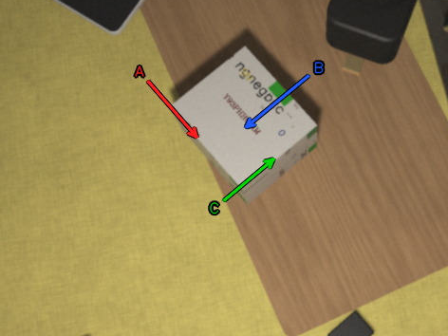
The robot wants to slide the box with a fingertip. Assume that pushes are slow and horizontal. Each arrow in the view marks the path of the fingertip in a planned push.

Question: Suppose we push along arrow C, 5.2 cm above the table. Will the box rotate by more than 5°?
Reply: Yes.
